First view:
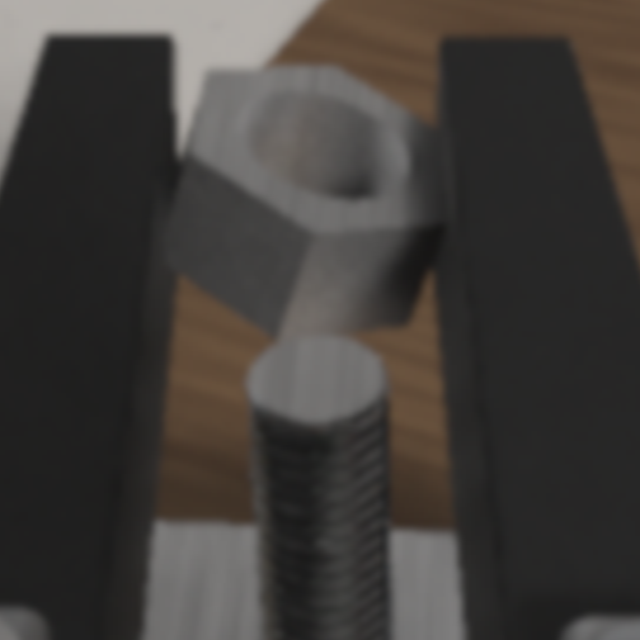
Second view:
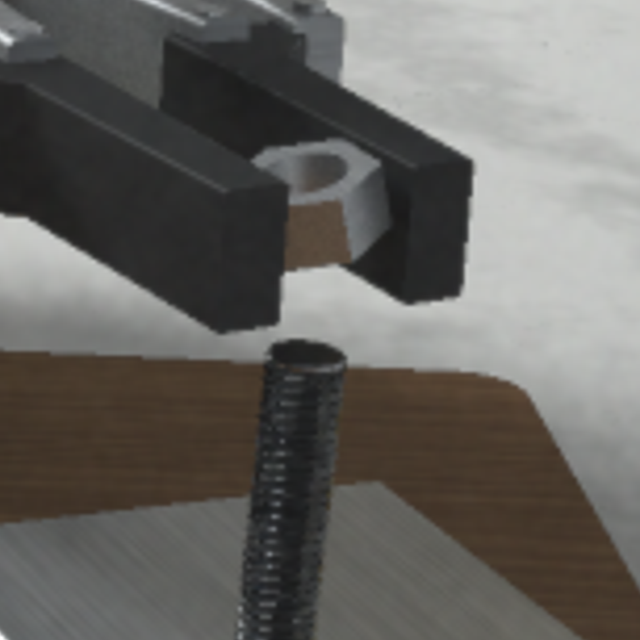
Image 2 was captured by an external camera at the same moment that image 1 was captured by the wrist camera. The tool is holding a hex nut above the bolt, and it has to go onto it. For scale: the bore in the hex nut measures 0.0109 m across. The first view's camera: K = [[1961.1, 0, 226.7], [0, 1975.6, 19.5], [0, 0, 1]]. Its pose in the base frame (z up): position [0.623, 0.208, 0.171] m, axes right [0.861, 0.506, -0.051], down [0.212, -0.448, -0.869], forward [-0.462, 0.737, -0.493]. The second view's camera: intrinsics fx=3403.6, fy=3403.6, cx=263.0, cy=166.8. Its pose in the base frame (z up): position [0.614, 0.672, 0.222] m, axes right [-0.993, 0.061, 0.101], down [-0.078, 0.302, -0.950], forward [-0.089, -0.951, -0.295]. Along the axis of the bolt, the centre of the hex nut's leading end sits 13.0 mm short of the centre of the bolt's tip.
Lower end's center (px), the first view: (287, 251)
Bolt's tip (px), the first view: (317, 376)
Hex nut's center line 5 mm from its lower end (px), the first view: (308, 189)
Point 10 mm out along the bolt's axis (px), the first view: (313, 256)
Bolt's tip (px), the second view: (306, 353)
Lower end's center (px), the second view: (314, 238)
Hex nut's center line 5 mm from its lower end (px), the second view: (307, 200)
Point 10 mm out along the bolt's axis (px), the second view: (315, 272)
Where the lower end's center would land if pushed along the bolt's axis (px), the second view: (302, 341)
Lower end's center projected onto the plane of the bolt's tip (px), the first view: (294, 410)
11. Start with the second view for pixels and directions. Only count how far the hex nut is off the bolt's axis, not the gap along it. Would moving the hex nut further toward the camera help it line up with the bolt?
Yes
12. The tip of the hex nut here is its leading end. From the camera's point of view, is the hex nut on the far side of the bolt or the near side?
The far side
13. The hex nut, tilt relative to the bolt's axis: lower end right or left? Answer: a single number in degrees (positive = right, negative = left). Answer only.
15
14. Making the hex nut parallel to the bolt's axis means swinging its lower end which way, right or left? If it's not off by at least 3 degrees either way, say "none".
Left
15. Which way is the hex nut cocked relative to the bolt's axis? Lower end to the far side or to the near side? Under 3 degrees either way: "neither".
Far side
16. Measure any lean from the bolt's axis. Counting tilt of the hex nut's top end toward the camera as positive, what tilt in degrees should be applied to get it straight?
-9°
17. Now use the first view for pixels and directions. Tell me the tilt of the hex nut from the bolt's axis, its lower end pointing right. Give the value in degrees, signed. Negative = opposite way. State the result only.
-17
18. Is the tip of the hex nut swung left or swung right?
It's swung left.
